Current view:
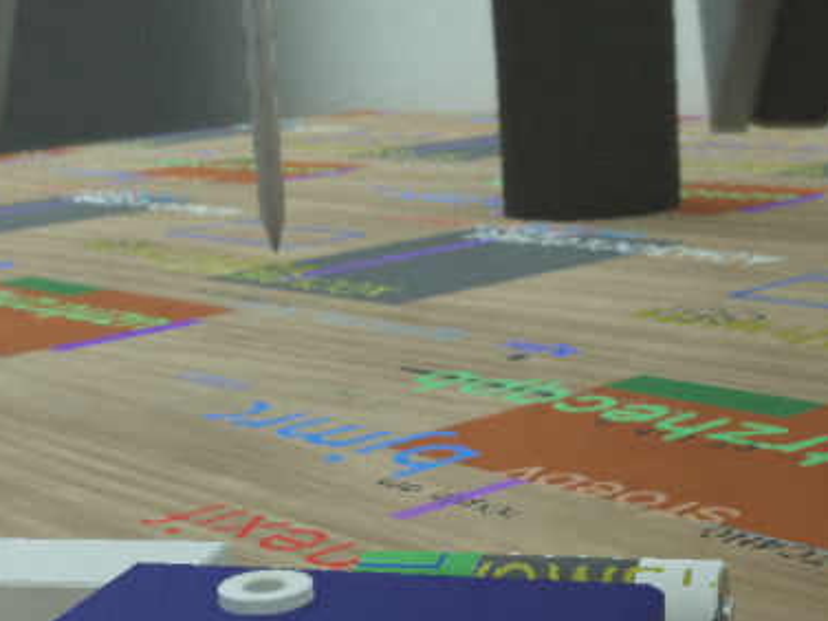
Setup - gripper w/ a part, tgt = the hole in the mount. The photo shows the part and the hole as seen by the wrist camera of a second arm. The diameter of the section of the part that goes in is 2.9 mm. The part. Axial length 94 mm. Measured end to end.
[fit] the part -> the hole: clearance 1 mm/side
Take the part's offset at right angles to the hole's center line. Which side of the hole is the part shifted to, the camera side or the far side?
The far side, 10 mm.
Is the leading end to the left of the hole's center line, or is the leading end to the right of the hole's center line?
Right
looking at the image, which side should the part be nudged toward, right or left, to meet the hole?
left
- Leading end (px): (275, 252)
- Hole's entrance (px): (265, 584)
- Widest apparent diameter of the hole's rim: 46 px
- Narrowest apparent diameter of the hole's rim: 14 px
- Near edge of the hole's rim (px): (265, 591)
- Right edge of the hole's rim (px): (287, 582)
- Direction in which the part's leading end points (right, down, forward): [0.06, 0.96, 0.29]
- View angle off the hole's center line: 71.8 deg
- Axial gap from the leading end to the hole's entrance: 34 mm
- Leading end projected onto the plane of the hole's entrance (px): (301, 552)
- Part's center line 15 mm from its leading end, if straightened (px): (263, 110)
